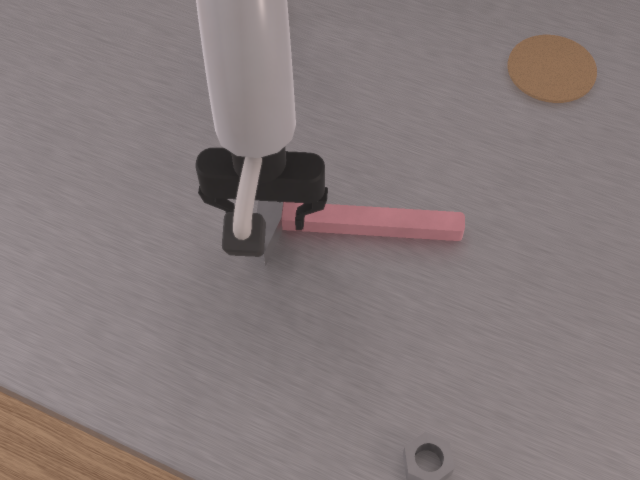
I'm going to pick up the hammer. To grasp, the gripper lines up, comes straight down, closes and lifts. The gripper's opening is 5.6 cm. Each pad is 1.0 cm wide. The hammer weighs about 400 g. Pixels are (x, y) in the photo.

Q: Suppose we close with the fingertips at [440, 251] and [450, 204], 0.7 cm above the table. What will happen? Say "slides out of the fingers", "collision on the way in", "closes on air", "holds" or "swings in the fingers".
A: swings in the fingers
